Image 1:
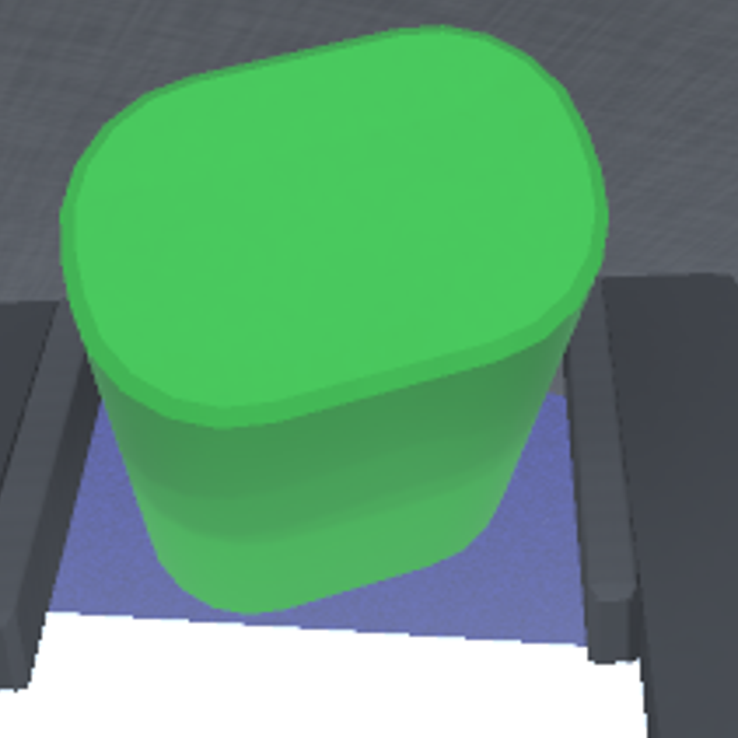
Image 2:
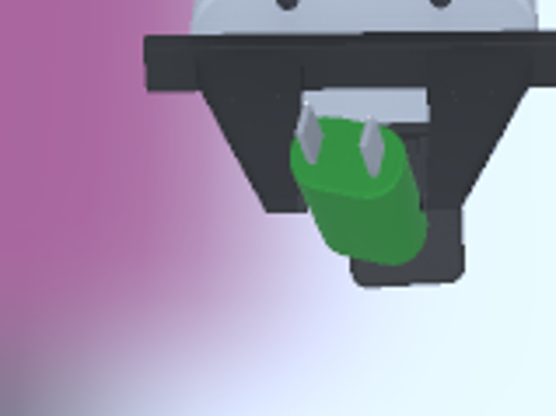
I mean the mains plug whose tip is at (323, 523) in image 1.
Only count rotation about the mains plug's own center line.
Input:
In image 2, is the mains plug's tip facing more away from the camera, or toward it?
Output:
Toward

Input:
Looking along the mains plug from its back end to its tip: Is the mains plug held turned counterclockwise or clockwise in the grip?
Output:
Counterclockwise

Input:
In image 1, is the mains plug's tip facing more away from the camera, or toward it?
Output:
Away
